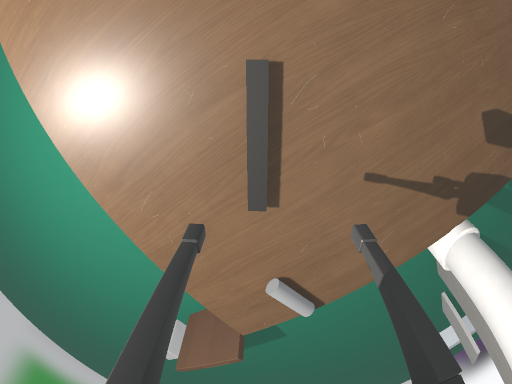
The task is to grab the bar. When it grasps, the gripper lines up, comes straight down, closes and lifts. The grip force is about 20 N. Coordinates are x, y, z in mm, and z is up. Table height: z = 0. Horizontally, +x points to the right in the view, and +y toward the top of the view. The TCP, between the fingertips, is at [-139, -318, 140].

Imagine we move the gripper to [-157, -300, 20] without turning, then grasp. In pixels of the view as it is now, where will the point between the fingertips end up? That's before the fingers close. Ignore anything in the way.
[253, 144]

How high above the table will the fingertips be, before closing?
20 mm

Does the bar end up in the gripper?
No
